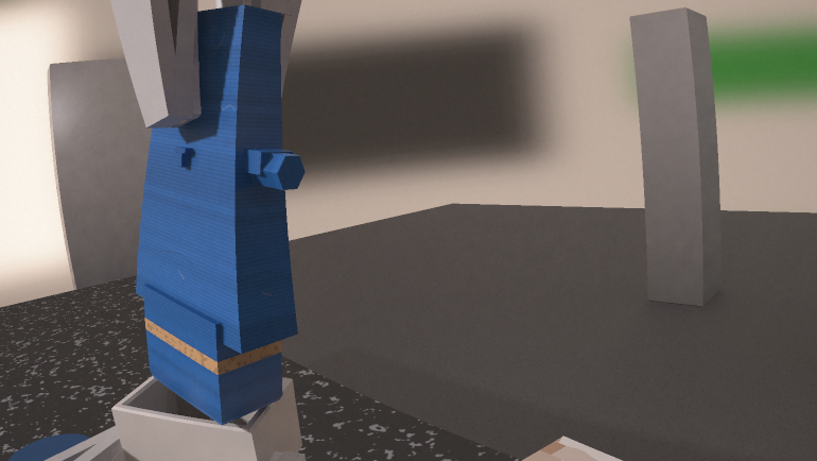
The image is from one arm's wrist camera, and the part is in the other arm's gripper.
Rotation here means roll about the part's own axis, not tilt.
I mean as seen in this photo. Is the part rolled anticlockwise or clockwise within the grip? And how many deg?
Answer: 4 deg anticlockwise

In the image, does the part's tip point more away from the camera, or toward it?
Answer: away
